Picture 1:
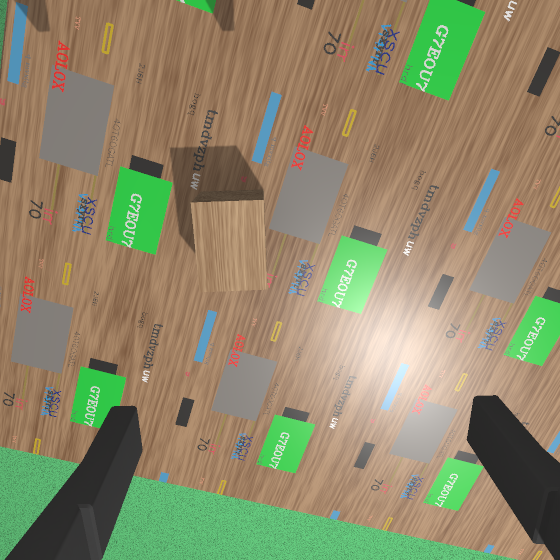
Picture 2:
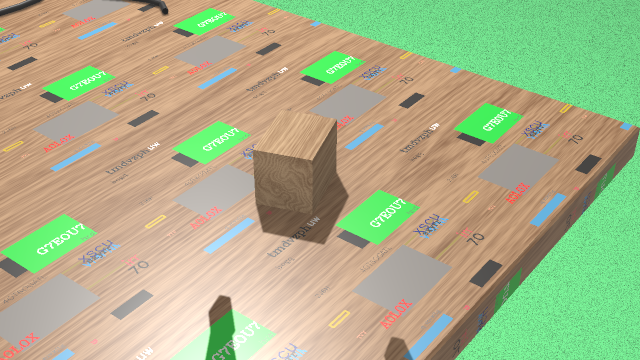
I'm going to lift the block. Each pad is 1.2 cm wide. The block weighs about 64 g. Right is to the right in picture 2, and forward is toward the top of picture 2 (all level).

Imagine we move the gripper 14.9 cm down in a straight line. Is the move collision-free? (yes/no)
yes
